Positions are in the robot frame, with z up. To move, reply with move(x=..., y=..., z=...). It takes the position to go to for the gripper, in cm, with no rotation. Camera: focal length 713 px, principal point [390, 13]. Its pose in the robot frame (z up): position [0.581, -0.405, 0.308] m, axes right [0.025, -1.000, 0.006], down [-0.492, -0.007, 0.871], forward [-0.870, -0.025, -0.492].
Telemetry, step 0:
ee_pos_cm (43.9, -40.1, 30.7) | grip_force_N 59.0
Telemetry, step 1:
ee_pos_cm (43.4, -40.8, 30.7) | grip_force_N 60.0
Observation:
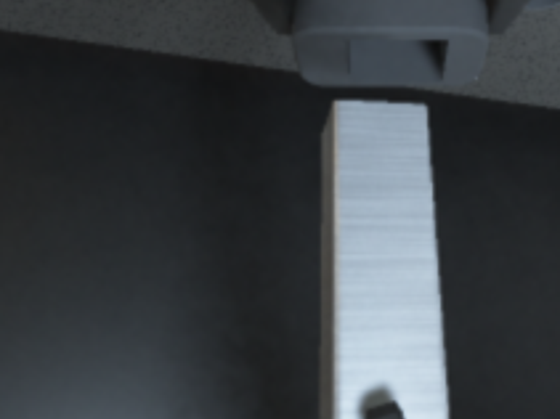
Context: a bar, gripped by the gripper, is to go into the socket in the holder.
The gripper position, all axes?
(43.4, -40.8, 30.7)

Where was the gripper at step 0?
(43.9, -40.1, 30.7)
